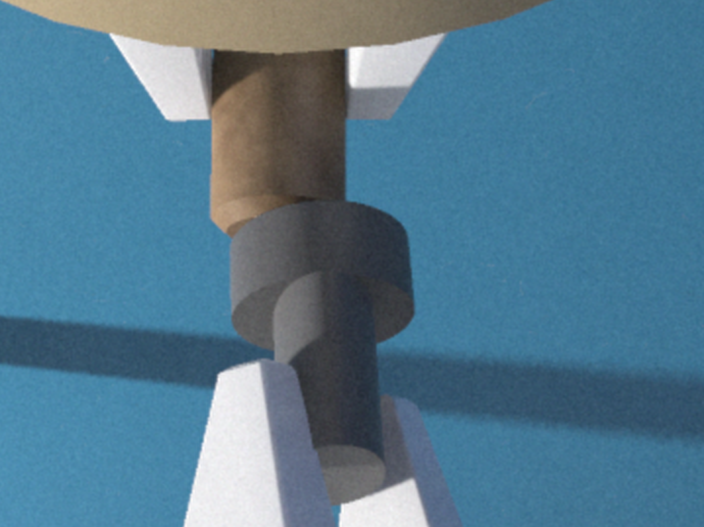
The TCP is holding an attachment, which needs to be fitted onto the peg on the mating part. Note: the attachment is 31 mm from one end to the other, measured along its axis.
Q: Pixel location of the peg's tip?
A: [278, 231]

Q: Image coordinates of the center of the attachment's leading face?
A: [318, 247]

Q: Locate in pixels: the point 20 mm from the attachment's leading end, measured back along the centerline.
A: [327, 390]

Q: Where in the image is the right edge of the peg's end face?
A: [331, 231]

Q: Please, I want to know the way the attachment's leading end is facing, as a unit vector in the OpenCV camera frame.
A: [-0.03, -0.94, 0.35]

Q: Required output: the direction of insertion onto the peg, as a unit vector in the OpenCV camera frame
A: [0.00, -0.99, 0.12]

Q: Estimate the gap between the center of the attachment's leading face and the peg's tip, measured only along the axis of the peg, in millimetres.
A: 2.8

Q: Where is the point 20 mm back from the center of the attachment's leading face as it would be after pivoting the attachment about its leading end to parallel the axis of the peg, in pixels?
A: [319, 400]

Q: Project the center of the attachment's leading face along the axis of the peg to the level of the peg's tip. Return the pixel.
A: [318, 226]

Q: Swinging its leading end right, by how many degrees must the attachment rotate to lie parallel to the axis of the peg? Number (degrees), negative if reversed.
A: 2

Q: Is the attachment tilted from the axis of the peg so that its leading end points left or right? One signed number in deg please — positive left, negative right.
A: 2

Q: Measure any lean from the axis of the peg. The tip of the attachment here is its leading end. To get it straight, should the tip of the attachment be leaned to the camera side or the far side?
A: Lean it 14° to the camera side.

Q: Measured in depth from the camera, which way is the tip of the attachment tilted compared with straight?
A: Away from the camera

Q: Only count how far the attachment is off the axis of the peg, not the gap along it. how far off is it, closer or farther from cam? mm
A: closer, 2.4 mm

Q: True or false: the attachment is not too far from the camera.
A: True

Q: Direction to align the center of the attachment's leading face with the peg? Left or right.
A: Left
